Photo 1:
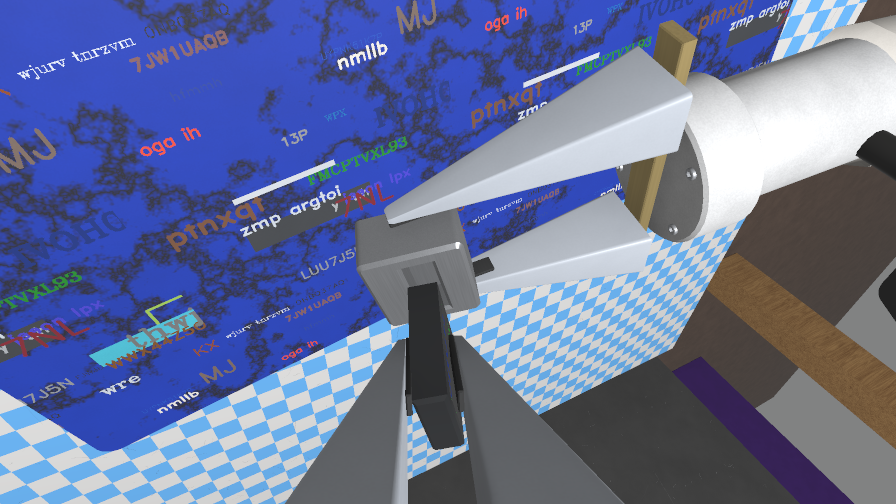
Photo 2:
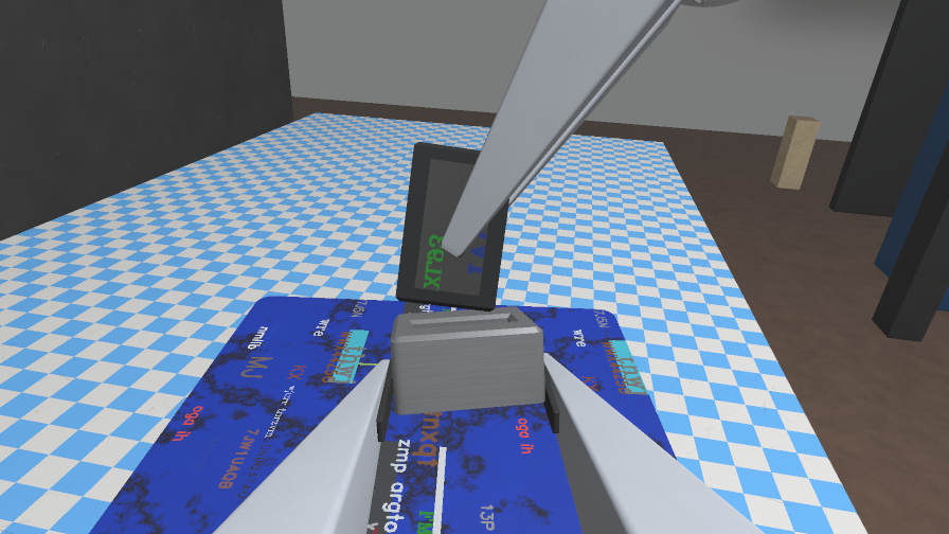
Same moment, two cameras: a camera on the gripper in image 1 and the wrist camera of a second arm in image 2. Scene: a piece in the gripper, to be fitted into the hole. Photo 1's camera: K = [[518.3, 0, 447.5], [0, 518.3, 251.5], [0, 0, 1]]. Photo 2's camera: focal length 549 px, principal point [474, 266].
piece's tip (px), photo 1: [430, 309]
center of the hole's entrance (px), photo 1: [426, 290]
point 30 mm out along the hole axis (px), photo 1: [436, 358]
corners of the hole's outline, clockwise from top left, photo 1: [400, 271], [432, 263], [449, 307], [421, 313]
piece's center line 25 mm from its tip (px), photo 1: [434, 360]
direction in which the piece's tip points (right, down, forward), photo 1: [-0.08, -0.67, 0.74]
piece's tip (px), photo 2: [444, 304]
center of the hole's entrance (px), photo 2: [462, 320]
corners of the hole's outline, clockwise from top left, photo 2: [412, 320], [507, 314], [513, 320], [412, 327]
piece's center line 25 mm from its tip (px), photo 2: [454, 230]
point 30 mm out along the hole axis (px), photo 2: [457, 231]
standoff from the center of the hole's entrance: 5.8 mm
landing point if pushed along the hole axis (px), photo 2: [445, 321]
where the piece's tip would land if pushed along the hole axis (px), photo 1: [429, 297]
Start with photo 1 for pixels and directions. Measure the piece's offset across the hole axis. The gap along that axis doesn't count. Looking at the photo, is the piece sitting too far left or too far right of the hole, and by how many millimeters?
Too far right, 0.6 mm
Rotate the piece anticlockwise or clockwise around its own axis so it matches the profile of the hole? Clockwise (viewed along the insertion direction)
anticlockwise
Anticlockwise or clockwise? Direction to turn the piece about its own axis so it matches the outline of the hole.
anticlockwise
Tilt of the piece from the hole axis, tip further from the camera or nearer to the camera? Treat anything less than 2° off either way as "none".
further
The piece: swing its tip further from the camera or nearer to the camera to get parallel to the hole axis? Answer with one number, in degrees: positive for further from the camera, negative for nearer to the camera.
-10
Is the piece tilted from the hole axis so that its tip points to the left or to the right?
right
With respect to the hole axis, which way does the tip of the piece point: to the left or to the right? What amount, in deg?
3° right
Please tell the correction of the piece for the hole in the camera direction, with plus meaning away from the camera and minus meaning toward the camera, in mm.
-5.5 mm
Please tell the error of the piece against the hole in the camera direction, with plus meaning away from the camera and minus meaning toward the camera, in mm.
+5.5 mm
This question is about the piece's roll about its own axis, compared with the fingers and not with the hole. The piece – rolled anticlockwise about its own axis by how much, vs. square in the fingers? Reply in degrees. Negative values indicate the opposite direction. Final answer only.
10
